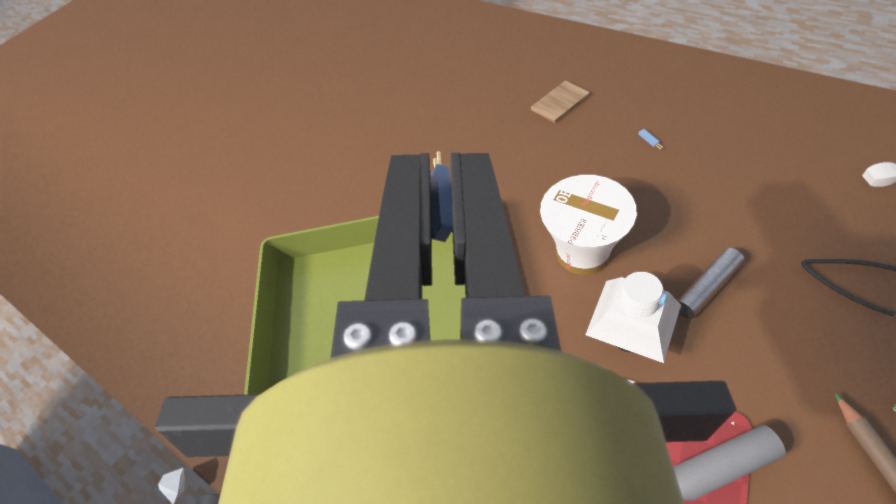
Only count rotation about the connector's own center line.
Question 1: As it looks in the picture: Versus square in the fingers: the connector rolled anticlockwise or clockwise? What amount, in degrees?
22 deg clockwise
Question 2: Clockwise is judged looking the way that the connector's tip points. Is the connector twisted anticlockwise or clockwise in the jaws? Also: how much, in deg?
22 deg clockwise
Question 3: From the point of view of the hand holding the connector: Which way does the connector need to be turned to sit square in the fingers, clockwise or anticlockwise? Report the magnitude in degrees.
22 deg anticlockwise
